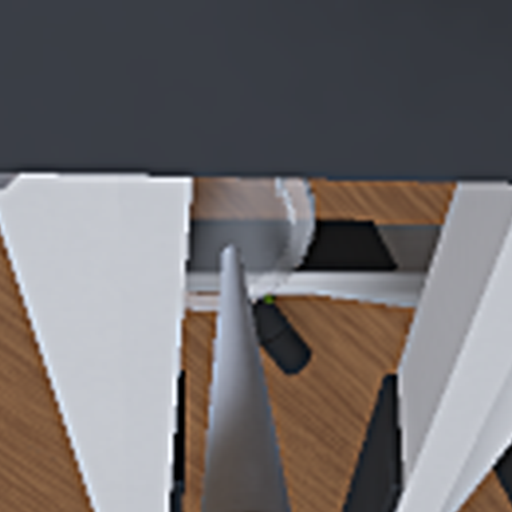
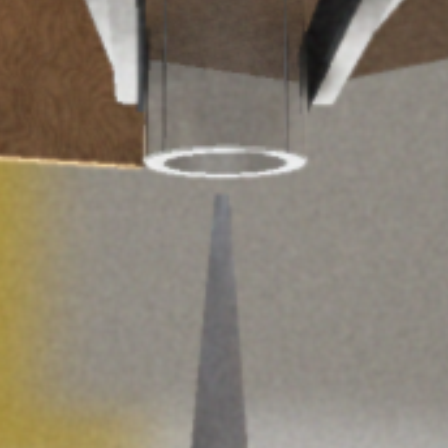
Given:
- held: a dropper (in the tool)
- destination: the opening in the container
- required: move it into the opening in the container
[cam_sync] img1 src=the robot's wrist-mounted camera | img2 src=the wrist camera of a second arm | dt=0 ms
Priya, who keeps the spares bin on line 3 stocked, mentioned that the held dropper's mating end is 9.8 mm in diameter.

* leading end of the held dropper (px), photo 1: [231, 253]
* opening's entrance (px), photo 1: [220, 232]
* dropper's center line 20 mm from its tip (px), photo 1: [238, 374]
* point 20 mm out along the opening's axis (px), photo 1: [247, 352]
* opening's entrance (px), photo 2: [225, 164]
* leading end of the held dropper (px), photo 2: [221, 194]
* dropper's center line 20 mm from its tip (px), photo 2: [220, 342]
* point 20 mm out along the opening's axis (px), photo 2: [225, 311]
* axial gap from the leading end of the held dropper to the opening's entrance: 4.3 mm
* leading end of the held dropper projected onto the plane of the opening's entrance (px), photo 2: [221, 163]
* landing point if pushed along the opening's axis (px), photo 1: [226, 229]

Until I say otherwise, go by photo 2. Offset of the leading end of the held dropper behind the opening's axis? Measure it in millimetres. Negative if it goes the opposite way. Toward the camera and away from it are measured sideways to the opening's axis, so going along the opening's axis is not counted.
-0.6

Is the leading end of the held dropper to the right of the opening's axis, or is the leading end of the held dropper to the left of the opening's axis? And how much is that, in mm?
0.4 mm left

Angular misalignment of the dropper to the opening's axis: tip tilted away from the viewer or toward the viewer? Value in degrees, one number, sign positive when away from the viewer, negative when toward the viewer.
-7

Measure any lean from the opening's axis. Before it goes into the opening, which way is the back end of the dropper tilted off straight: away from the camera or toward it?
The back end is tilted 7° away from the camera.

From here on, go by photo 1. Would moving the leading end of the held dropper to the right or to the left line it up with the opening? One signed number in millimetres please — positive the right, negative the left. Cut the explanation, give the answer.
-0.8

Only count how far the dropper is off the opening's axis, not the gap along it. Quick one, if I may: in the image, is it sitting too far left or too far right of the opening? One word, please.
right
